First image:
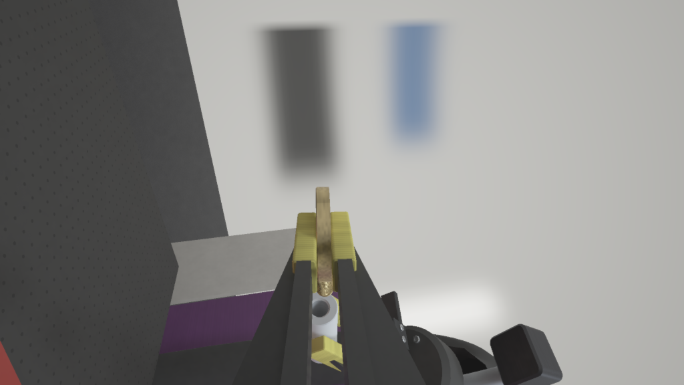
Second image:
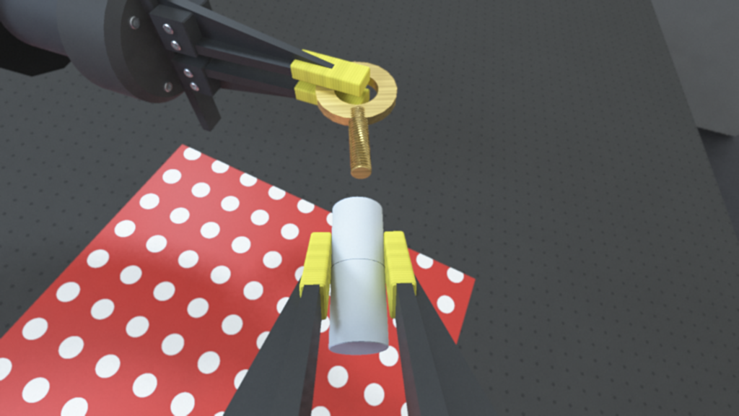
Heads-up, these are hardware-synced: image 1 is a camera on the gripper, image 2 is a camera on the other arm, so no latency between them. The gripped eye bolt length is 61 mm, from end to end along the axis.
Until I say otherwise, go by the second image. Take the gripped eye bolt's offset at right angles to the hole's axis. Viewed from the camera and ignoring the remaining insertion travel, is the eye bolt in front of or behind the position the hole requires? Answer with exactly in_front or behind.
in_front
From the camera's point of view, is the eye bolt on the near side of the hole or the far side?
The near side.
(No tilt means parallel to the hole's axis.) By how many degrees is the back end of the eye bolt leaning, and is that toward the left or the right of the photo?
2°, toward the left.
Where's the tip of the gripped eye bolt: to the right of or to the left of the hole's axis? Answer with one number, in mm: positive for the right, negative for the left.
2
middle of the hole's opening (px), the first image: [319, 307]
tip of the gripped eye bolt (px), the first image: [324, 289]
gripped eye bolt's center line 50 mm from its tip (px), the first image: [323, 222]
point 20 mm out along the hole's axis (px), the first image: [318, 286]
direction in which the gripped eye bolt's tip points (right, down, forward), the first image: [-0.02, 0.68, 0.74]
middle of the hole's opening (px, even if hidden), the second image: [357, 209]
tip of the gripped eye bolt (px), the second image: [361, 173]
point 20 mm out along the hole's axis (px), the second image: [356, 165]
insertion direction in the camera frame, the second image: [0.03, 0.85, -0.52]
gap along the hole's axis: 14 mm
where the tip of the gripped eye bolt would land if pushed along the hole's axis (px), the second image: [361, 205]
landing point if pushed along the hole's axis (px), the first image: [325, 304]
